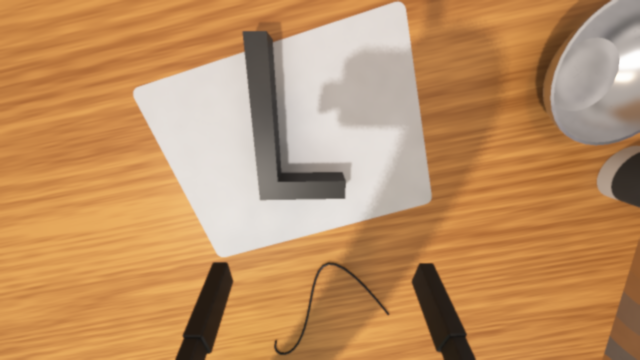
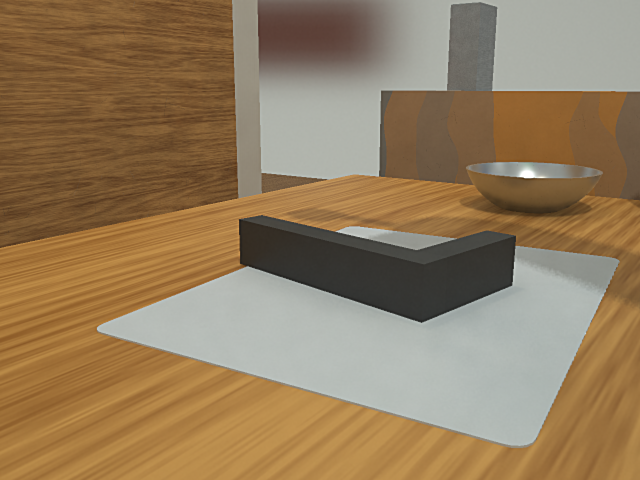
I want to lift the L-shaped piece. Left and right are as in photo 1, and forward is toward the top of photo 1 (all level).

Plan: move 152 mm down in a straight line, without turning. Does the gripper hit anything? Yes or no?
Yes
